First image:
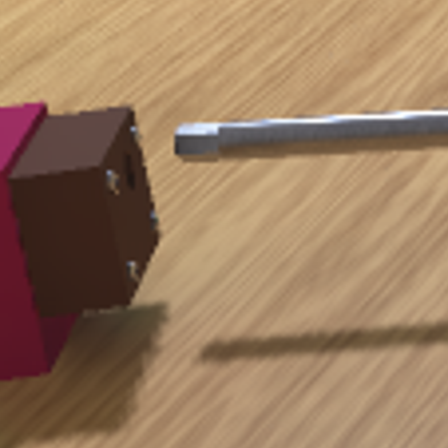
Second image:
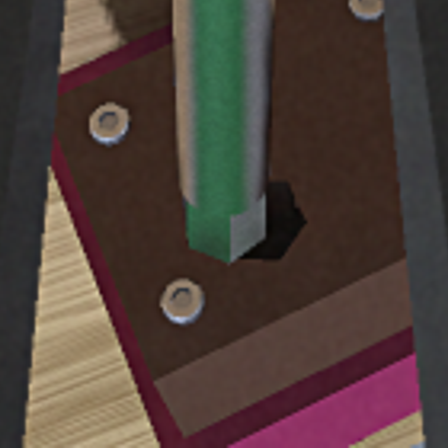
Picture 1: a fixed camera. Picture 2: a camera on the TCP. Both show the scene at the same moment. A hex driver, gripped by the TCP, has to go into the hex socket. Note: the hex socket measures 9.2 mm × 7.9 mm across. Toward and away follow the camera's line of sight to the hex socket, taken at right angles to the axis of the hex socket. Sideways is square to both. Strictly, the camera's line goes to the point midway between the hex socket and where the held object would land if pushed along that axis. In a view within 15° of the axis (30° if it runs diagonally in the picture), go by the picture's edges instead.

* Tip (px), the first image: x=179, y=144
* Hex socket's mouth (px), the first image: x=129, y=170
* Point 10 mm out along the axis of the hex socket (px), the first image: x=176, y=163
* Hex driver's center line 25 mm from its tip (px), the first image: x=292, y=137
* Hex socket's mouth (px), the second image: x=261, y=219
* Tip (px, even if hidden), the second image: x=223, y=223
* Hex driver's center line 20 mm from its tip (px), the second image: x=223, y=119
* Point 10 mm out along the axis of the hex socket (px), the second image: x=247, y=181
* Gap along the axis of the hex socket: 11 mm
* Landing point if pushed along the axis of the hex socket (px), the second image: x=239, y=263
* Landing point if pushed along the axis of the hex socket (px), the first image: x=129, y=151

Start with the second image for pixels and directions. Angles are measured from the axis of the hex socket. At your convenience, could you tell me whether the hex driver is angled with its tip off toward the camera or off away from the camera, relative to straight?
Toward

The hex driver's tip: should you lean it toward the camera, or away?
away

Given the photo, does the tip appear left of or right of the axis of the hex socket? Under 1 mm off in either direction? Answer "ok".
Left

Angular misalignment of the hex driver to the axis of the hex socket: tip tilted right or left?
Left

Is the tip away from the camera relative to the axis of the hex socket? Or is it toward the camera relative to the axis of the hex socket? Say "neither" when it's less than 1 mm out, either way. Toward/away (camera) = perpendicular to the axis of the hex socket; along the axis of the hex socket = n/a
Toward

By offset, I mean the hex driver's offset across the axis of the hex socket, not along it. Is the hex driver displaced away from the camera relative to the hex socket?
No

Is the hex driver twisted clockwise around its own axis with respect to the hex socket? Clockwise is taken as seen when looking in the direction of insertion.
Yes

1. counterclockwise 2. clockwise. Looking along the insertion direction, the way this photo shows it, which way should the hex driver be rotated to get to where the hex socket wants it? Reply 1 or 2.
1

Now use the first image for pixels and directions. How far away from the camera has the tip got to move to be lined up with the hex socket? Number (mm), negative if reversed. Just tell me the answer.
-3

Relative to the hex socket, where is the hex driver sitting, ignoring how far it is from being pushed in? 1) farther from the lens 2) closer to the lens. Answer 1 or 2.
1
